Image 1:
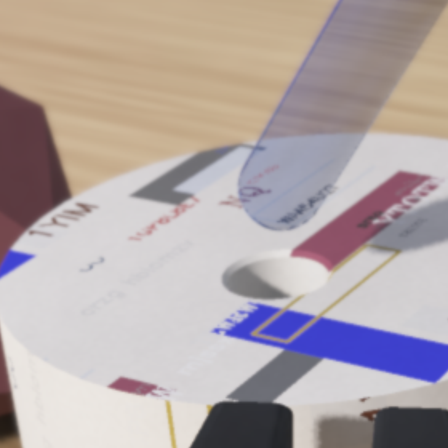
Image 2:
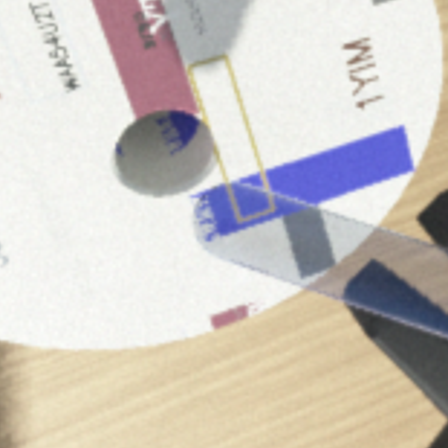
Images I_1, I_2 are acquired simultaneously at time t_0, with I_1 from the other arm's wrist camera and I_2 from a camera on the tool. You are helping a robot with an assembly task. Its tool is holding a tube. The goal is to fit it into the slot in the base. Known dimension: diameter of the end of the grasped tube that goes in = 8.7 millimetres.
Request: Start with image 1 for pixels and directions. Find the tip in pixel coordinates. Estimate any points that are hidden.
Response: [263, 216]
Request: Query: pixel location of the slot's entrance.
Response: [277, 274]
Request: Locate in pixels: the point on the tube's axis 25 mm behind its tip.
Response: [374, 32]
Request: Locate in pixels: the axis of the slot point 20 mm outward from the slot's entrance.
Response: [258, 93]
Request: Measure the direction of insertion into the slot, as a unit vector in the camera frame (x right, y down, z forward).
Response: [0.06, 0.86, 0.50]
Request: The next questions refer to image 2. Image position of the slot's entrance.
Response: [166, 153]
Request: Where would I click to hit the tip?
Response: [204, 211]
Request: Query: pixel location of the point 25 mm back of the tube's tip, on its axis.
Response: [389, 273]
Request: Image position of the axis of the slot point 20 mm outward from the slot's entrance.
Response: [217, 260]
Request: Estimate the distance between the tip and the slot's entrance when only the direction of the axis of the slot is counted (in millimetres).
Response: 8.1 mm
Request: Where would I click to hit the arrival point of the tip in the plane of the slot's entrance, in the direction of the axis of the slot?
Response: [184, 170]
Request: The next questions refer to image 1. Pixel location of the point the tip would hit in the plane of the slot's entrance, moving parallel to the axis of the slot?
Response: [271, 287]
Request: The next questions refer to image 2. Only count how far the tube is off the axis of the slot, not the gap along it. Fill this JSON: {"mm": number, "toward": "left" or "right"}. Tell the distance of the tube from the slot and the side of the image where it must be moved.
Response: {"mm": 0.9, "toward": "left"}
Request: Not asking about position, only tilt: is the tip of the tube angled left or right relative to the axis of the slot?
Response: Left
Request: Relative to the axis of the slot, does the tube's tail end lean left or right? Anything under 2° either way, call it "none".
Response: Right
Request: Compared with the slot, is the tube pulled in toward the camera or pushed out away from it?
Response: Pushed out
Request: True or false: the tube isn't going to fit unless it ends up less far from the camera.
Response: True
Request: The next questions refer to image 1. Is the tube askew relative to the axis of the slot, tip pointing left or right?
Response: Left
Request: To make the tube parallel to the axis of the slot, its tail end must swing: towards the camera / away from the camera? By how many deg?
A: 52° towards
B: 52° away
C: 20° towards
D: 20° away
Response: D
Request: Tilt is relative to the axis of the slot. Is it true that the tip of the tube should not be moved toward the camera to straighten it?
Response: No
